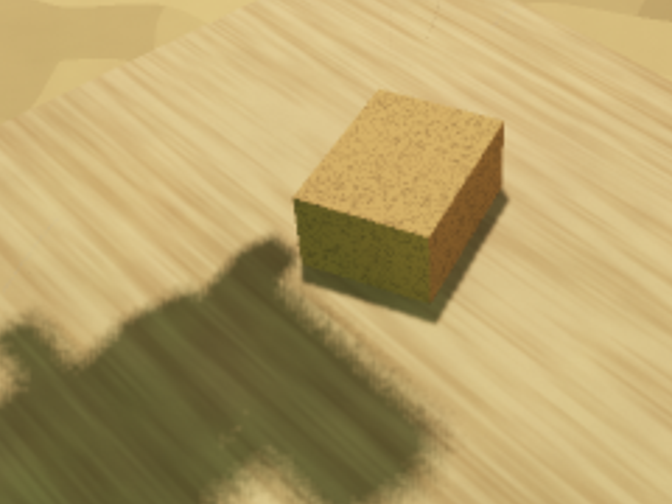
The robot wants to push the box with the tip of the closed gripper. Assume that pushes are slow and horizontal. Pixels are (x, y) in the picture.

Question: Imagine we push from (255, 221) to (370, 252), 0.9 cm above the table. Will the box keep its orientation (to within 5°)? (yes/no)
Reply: no
